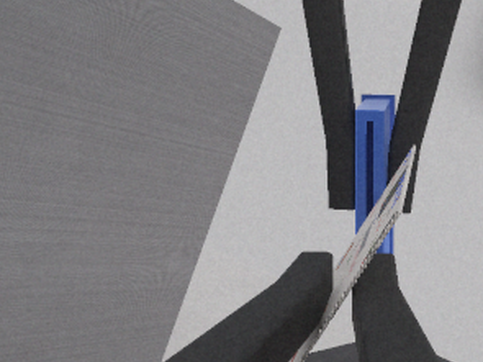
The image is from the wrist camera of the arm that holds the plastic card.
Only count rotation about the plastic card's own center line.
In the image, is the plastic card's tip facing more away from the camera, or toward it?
away

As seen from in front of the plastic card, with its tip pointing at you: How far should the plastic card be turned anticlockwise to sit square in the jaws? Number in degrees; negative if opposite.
-32
